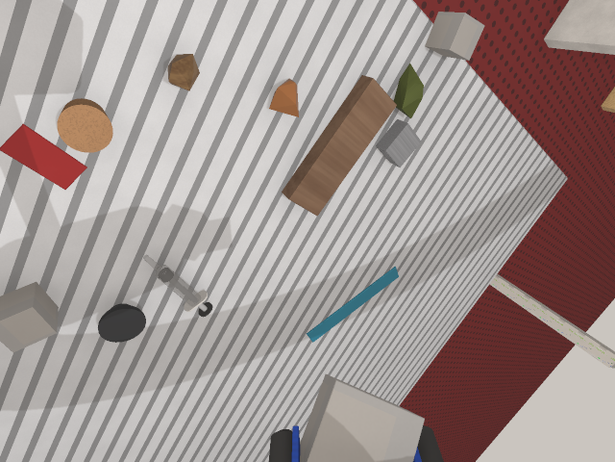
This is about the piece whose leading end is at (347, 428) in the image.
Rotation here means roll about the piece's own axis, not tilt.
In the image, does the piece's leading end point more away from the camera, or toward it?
Away
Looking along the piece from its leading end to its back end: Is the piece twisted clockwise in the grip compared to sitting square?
No
